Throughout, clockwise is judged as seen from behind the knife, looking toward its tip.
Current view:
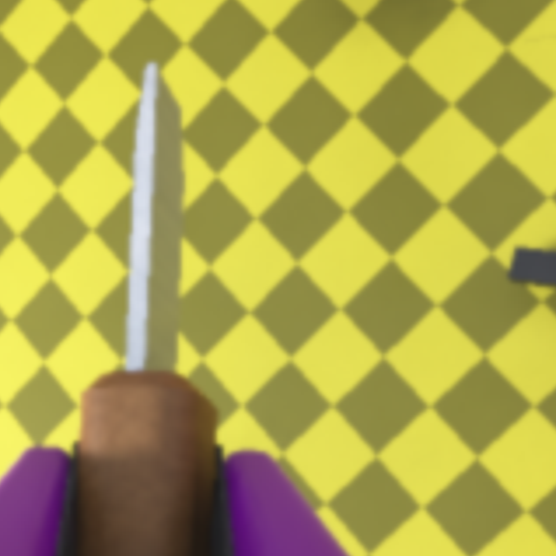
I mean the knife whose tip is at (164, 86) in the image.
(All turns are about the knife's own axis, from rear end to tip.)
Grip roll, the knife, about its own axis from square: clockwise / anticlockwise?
anticlockwise

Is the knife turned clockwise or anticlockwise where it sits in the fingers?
anticlockwise
